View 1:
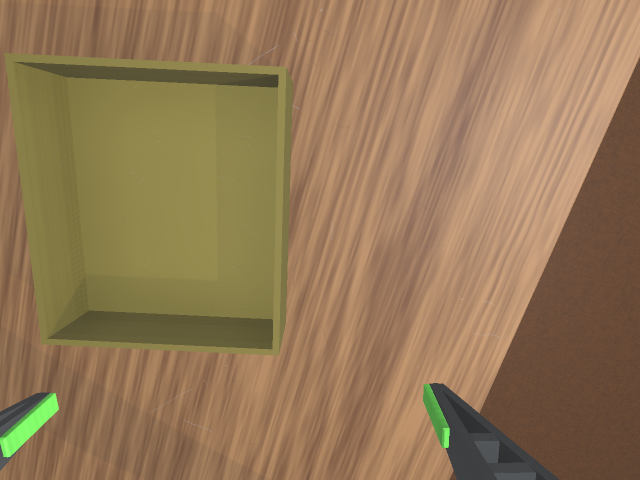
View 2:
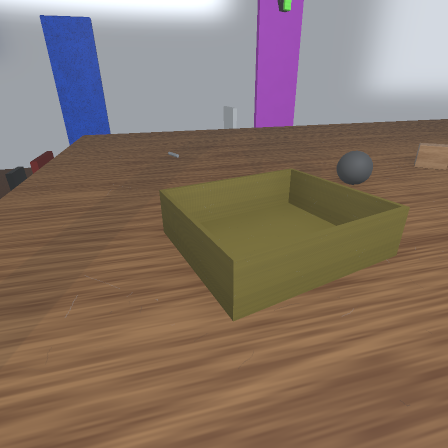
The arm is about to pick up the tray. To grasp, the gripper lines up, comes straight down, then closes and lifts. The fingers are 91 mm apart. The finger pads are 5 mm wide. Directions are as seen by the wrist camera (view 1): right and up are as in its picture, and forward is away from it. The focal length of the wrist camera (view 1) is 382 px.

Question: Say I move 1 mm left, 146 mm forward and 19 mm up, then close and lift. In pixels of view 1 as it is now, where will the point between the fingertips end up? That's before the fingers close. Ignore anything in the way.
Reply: (286, 272)

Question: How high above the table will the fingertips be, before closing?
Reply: 30 mm

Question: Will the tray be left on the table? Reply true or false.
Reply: false
